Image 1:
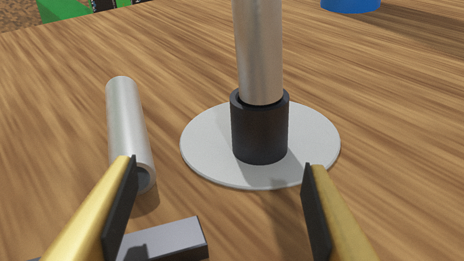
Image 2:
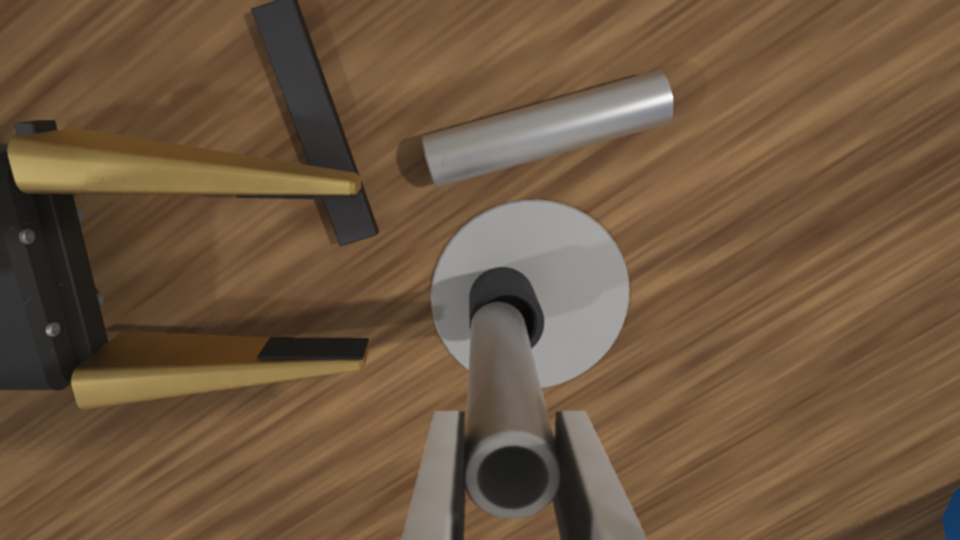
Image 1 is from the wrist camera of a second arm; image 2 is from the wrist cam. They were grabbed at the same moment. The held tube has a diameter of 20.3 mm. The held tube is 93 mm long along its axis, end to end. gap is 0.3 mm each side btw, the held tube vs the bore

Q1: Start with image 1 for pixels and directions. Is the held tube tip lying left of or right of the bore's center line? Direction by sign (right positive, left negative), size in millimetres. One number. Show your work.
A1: Tip at (261, 93), bore at (259, 96)
Gap along the axis ≈ 3.2 mm
Pushed straight in, it lands at (261, 99)
Its miss has a component of 1.8 px right
Scale that way ≈ 2.13 px/mm
Offset = 1.8 / 2.13 = 0.8 mm
Answer: 0.8
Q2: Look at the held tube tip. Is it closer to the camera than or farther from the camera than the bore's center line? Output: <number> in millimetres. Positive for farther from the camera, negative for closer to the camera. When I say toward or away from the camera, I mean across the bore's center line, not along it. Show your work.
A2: Image 1: tip at (261, 93), bore at (259, 96)
Image 2: tip at (497, 328), bore at (507, 323)
Let g be the gap along the axis, d the offset away from image 1's camera, and s the offset to the right in image 1
s ≈ 0.9 mm
In image 1 it looks 1.1 mm out along the axis: 0.88 g + 0.47 d = 1.1
In image 2 it looks -3.7 mm across the axis (right is positive): 0.96 d - 0.28 s = -3.7
Solving: g = 3.2 mm, d = -3.6 mm
Answer: -3.6
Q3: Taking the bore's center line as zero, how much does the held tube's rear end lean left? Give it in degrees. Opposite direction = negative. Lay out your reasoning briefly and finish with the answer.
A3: Tip at (261, 93)
30 mm back along its center line: (257, 31)
If it were straight, that would be at (260, 30)
The difference has a component of 2.7 px left
At about 2.38 px/mm, that's 2.7 / 2.38 = 1.1 mm
Its rear end leans asin(1.1 / 30) = 2° that way, so its tip points right
Answer: 2
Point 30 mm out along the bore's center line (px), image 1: (258, 35)
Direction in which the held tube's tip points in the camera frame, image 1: [0.09, 0.82, 0.56]
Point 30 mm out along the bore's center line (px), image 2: (513, 356)
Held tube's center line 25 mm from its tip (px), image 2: (500, 353)
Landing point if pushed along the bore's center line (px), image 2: (497, 325)
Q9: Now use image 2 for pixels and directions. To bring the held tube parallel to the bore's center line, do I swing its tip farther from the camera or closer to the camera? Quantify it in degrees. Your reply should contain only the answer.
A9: 2 degrees closer
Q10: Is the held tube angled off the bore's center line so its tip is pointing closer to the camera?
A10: No
